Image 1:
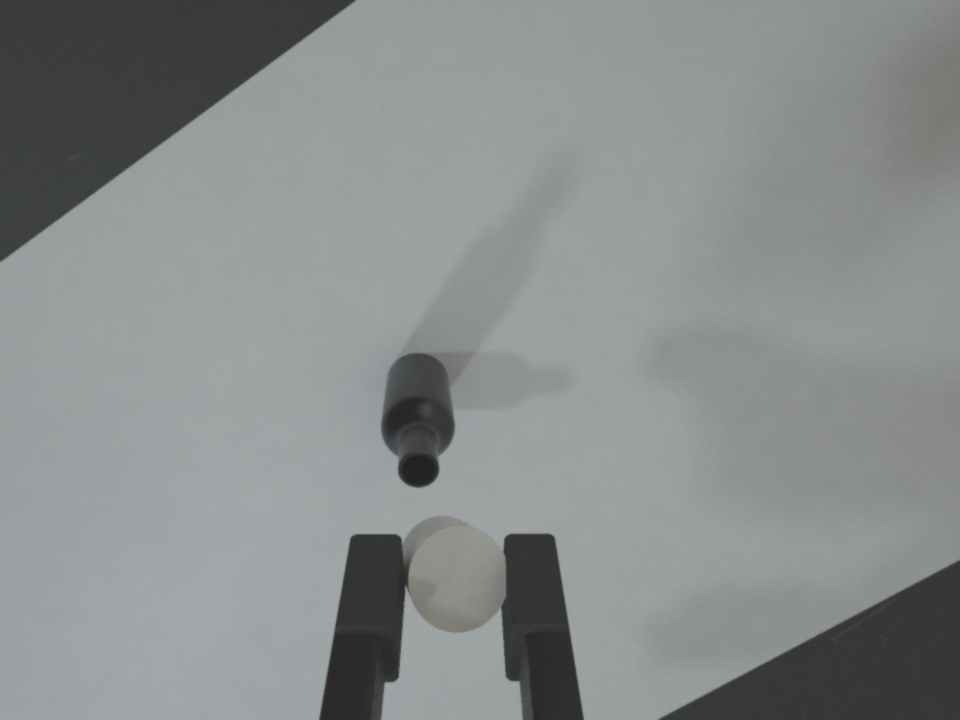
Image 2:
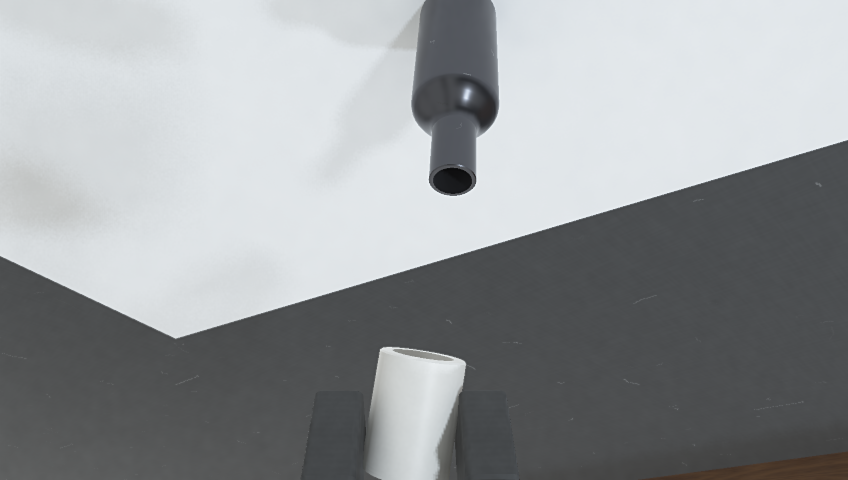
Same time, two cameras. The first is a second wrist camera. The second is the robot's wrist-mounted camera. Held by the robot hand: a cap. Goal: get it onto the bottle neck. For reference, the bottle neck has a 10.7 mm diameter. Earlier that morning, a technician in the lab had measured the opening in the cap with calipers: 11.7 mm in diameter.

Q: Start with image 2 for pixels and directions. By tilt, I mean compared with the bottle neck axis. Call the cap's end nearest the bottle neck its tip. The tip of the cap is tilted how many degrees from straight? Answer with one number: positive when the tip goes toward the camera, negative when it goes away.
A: +29°
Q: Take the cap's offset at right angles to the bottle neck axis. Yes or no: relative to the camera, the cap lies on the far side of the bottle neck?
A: Yes
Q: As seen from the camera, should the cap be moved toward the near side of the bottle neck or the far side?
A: near
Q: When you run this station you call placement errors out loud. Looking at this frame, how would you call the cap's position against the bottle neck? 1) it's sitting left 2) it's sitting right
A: 1
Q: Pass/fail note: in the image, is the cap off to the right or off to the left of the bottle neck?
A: Off to the left
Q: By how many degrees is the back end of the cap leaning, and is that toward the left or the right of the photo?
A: 6°, toward the left.
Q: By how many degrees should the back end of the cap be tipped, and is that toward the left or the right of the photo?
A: 6°, toward the right.
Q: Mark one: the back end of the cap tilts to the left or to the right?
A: left
